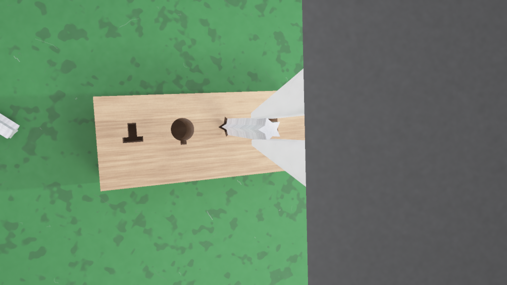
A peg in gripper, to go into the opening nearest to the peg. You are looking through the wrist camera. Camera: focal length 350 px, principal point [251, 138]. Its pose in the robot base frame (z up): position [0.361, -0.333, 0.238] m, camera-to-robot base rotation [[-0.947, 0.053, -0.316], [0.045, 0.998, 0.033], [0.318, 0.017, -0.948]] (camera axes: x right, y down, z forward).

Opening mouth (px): [228, 126]
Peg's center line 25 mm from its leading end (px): [241, 127]
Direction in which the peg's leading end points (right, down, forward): [-0.29, -0.05, 0.96]

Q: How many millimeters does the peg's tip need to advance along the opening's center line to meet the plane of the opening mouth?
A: Unclear from nearly end-on: about 0 to 21 mm. A side view would help.
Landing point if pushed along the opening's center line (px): [229, 126]
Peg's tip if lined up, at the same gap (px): [229, 126]

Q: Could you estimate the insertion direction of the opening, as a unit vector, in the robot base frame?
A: [0.00, 0.00, -1.00]

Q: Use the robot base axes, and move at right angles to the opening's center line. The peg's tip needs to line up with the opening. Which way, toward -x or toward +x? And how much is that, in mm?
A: 0.3 mm +x

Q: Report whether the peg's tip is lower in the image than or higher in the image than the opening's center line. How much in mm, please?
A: 0.1 mm lower

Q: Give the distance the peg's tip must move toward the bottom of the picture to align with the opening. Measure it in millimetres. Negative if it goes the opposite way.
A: -0.1

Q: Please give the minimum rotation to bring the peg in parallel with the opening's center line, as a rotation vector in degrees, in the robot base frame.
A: [2, -2, 0]

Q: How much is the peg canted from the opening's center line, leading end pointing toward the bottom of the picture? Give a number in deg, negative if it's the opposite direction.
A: -2

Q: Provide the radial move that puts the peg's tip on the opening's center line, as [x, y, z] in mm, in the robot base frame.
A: [0.3, -0.1, 0.0]

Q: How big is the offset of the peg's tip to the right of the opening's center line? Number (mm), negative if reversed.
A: +0.3

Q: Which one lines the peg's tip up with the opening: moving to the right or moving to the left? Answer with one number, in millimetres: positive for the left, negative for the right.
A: +0.3

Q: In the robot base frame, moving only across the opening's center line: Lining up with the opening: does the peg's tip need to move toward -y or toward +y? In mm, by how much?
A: 0.1 mm -y

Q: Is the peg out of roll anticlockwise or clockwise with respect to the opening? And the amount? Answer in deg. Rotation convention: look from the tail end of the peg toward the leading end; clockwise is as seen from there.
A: 2° clockwise
